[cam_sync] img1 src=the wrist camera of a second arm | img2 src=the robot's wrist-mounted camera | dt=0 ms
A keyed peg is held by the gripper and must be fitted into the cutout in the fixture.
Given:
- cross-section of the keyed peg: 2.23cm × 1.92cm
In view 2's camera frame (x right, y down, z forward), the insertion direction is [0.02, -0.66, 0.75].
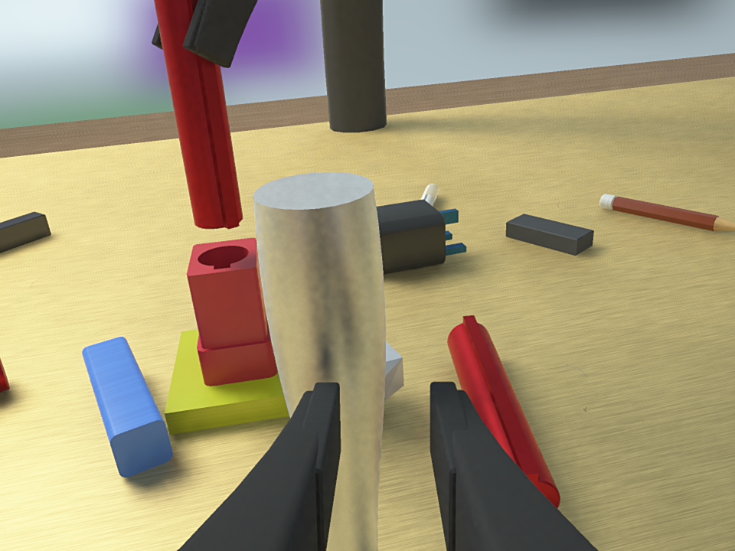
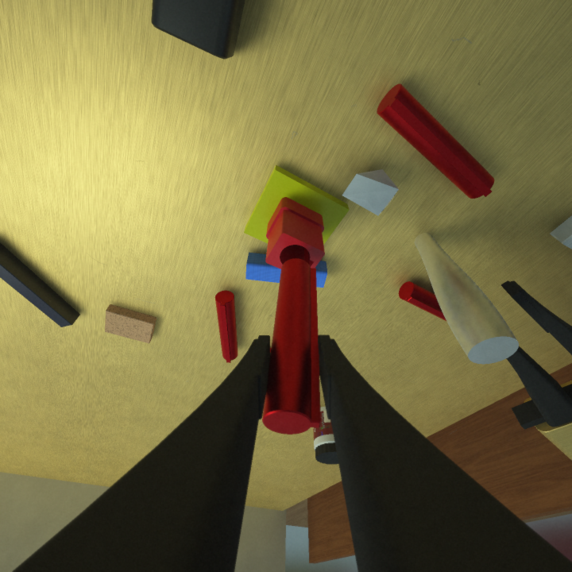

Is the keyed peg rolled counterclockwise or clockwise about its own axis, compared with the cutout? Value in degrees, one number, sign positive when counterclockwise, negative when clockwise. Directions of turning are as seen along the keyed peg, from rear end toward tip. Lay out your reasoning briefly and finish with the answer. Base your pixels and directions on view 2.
Across its tip, its midline runs from [279, 270] to [312, 270]
Matched to the cutout, that would run from [281, 263] to [310, 277]
So it's rolled about 29° counterclockwise
Answer: 29
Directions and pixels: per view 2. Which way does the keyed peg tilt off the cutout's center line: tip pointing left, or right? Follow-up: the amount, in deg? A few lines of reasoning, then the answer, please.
Tip at [296, 270]
50 mm back along its center line: [292, 328]
If it were straight, that would be at [296, 330]
The difference has a component of 3.8 px left
At about 1.96 px/mm, that's 3.8 / 1.96 = 1.9 mm
Its rear end leans asin(1.9 / 50) = 2° that way, so its tip points right
Answer: Right, 2°
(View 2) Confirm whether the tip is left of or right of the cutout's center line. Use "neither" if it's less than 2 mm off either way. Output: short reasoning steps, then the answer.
Tip at [296, 270], cutout at [294, 257]
Gap along the axis ≈ 14.8 mm
Pushed straight in, it lands at [296, 257]
Its miss has a component of 1.1 px right
Scale that way ≈ 1.47 px/mm
Offset = 1.1 / 1.47 = 0.7 mm
Answer: neither
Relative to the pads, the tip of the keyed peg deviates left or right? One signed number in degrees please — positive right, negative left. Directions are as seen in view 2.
3
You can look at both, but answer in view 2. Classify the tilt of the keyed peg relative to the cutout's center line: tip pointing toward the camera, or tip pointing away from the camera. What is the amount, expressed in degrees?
Away, 2°
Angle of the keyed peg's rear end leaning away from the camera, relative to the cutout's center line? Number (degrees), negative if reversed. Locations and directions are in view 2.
-2
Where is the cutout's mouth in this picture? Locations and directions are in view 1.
[223, 255]
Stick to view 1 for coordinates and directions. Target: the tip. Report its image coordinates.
[219, 221]
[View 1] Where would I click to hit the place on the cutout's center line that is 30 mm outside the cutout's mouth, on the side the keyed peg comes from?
[210, 185]
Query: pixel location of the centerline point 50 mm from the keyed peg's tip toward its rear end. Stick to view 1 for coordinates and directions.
[197, 92]
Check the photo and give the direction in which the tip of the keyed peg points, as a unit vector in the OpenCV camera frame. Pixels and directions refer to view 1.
[0.07, 0.92, 0.38]
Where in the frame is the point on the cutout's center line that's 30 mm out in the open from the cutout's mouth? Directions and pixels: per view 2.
[294, 286]
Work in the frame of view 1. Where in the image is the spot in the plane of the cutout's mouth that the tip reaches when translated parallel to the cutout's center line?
[225, 255]
